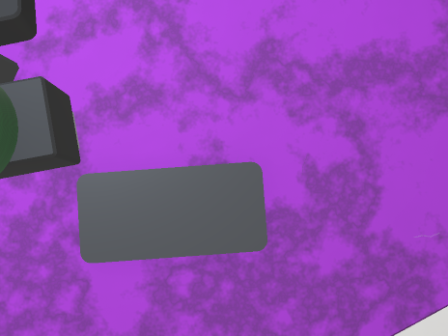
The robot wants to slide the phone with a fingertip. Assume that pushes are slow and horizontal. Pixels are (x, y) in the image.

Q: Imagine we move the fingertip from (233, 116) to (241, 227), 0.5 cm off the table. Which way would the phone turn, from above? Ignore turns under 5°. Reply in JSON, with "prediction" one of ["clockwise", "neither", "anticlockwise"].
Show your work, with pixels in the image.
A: In the image, it goes mostly down.
The center of mass is at (172, 212).
The push's line passes right of the center of mass.
Pushing down, right of the center of mass, turns it clockwise.
Answer: {"prediction": "clockwise"}
